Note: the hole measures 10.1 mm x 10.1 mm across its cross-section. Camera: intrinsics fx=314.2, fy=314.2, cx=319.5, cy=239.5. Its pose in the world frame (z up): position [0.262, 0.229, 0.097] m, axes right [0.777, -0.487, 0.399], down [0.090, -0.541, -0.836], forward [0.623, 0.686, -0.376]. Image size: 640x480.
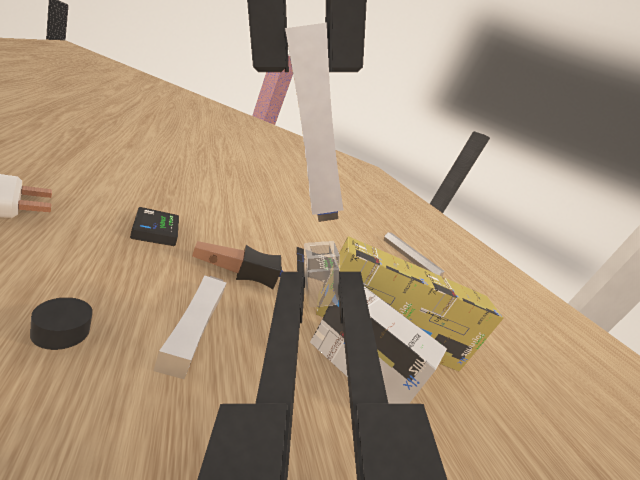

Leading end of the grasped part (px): (327, 216)
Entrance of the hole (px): (321, 249)
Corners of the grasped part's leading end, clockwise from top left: (317, 214), (335, 211), (338, 219), (318, 222)
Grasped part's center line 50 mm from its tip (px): (313, 103)
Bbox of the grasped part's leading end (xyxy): [317, 211, 338, 222]
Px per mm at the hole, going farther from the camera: 0.9
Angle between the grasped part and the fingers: 7°
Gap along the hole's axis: 20.1 mm
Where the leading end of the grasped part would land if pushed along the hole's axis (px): (327, 253)

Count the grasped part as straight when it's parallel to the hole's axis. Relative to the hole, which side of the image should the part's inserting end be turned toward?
Left

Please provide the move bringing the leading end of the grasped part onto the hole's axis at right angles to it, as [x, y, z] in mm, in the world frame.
[-0.3, 4.7, -0.9]

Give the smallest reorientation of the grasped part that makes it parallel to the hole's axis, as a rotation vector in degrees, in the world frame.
[2, 7, 0]

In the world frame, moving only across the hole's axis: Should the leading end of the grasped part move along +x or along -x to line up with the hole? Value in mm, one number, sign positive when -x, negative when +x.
0.3

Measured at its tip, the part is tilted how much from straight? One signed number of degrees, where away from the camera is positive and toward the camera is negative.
+2°

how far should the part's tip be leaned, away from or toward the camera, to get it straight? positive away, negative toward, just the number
-2°

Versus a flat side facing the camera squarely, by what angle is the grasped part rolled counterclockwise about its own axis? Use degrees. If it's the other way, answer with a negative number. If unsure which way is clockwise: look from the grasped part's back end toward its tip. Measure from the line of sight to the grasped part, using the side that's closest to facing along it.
3
